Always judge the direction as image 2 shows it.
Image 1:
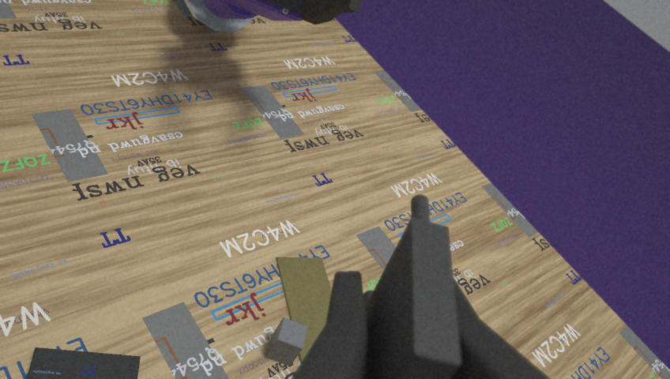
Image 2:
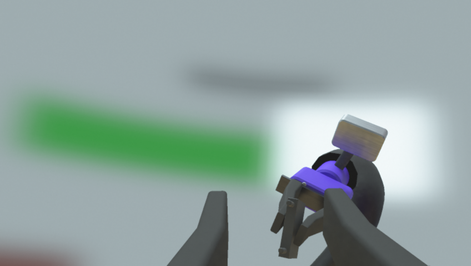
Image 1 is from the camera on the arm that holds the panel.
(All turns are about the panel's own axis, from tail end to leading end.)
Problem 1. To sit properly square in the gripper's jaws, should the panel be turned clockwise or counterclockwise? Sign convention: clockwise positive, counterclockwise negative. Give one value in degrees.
18

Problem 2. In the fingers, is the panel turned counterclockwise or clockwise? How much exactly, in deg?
counterclockwise, 18°
